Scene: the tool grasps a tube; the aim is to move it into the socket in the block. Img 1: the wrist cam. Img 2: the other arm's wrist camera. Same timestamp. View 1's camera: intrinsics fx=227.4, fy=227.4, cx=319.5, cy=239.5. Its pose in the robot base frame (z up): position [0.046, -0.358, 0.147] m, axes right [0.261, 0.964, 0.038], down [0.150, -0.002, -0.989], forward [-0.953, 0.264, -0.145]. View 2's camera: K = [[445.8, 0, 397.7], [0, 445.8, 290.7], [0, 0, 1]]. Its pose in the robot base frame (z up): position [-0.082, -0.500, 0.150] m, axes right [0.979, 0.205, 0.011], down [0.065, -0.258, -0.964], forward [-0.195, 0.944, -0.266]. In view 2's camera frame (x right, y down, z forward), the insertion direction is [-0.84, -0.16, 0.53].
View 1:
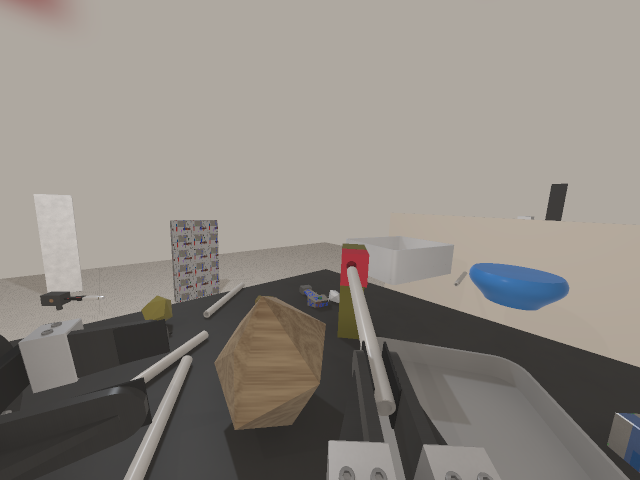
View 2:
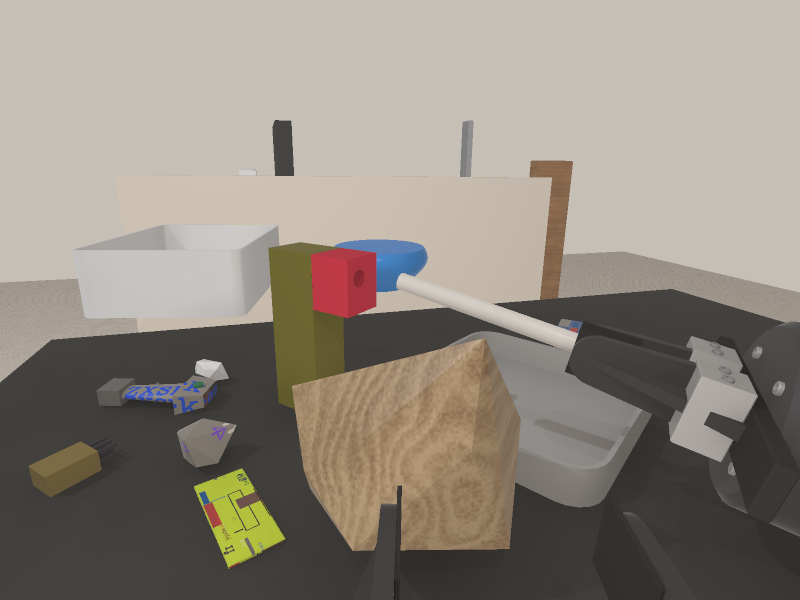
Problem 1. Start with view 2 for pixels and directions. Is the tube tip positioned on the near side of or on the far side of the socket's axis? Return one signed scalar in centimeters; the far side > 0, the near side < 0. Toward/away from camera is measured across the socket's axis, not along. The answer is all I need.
-0.1
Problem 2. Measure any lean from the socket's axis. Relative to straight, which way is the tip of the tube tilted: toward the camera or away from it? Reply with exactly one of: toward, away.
toward
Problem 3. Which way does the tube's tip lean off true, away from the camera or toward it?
Toward
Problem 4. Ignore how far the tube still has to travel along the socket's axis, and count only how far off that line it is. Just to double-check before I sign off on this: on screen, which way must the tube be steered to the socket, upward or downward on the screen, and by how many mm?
Downward, 3 mm
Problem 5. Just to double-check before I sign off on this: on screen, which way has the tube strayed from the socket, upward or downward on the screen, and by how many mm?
Upward, 3 mm
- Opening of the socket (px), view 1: (351, 266)
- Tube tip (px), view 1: (351, 271)
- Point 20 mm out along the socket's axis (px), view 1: (352, 271)
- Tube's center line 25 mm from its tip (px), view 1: (355, 286)
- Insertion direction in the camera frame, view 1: [0.11, -0.14, 0.98]
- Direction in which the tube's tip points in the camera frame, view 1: [0.02, -0.33, 0.94]
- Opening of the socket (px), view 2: (359, 278)
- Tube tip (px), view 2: (400, 280)
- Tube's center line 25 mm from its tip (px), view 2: (444, 296)
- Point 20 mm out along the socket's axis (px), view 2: (389, 283)
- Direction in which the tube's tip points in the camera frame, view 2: [-0.86, -0.32, 0.39]
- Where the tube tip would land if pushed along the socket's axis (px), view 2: (358, 273)
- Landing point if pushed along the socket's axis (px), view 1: (351, 263)
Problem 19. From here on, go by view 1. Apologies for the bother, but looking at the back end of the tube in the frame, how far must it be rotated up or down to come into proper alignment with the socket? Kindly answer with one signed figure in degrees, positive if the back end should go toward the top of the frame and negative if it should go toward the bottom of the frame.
+11°
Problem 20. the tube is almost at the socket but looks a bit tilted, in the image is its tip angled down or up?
its tip is angled up.
